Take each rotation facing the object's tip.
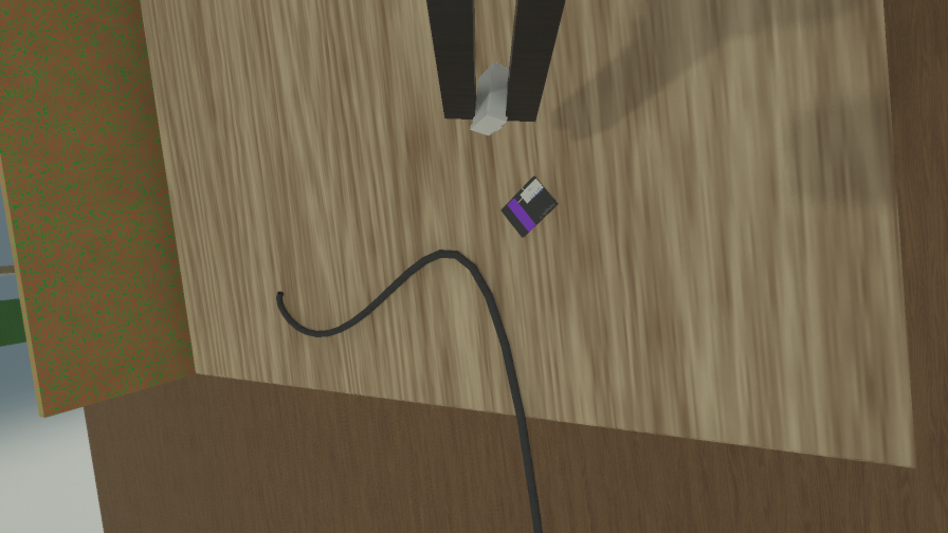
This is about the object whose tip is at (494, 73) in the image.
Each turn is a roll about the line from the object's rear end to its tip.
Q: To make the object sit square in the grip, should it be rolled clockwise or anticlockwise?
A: Clockwise
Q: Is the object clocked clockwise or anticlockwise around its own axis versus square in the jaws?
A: Anticlockwise
